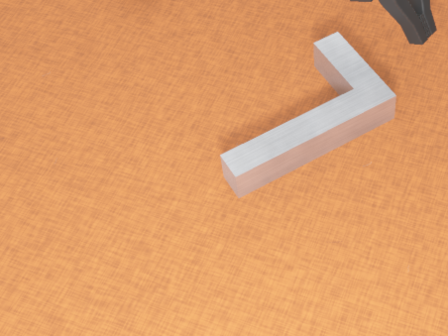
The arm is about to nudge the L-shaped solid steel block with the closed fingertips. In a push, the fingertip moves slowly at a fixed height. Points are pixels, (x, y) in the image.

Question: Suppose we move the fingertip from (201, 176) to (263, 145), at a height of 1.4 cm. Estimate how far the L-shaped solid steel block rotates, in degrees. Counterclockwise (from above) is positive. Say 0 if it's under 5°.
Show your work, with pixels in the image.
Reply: In the image, it goes mostly right.
The center of mass is at (321, 116).
The push's line passes through the center of mass.
Pushing right, through the center of mass, slides it with almost no turn.
Answer: 0
